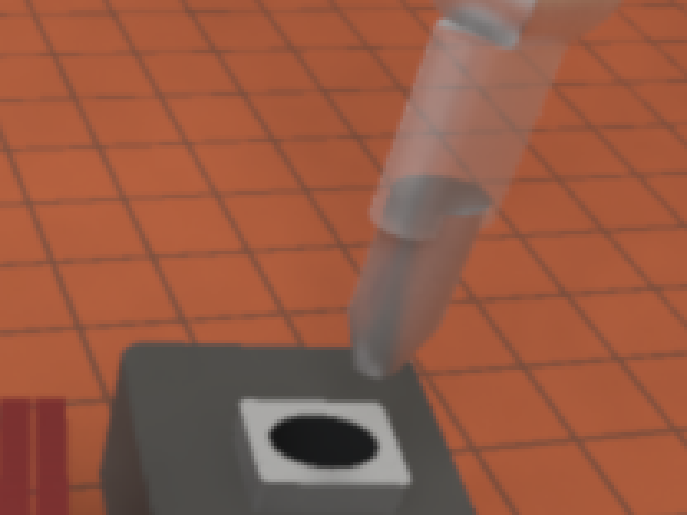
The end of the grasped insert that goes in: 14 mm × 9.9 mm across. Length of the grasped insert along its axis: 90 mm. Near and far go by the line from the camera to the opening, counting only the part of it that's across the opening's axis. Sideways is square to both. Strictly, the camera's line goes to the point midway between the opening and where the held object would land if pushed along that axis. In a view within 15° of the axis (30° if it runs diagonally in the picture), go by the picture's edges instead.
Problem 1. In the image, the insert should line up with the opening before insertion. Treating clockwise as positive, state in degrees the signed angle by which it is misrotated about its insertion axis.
-31.5°

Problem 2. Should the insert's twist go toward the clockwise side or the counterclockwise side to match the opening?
clockwise

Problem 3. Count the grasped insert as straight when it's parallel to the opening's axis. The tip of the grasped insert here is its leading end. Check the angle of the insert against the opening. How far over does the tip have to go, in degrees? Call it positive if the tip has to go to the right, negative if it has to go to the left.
+1.7°

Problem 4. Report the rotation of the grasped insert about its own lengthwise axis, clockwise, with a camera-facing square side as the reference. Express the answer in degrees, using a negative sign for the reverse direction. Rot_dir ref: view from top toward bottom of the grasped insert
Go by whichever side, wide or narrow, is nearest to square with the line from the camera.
31.6

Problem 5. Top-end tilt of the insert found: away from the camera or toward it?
The top end is tilted 9.2° away from the camera.

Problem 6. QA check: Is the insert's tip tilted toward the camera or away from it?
The tip is tilted 9.2° toward the camera.

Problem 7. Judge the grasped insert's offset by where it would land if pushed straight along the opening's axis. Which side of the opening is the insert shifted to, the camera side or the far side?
The far side, 3.5 mm.

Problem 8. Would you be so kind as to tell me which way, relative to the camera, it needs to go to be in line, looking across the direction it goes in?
Toward the camera
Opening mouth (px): (323, 441)
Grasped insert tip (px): (375, 366)
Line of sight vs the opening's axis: 50.2 degrees
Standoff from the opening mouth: 11.2 mm
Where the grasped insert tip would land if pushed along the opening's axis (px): (352, 432)
